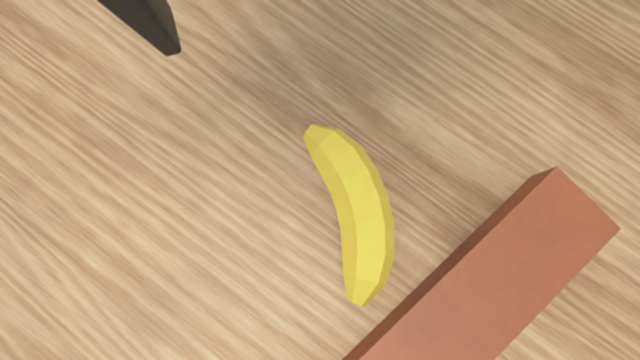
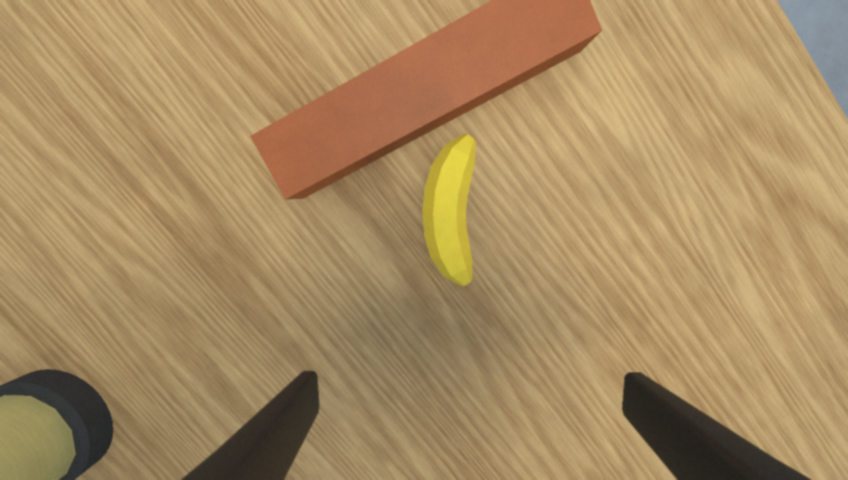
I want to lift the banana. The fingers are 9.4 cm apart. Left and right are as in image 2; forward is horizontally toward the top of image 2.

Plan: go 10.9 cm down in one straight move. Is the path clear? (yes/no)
yes
